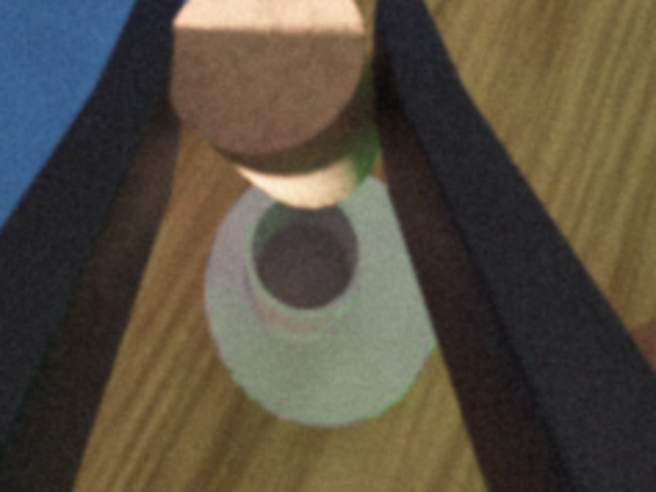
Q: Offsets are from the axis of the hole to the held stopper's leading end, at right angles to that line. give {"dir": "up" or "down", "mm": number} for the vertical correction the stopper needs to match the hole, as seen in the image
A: {"dir": "down", "mm": 7.2}

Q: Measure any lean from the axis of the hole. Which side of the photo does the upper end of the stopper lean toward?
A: The left.
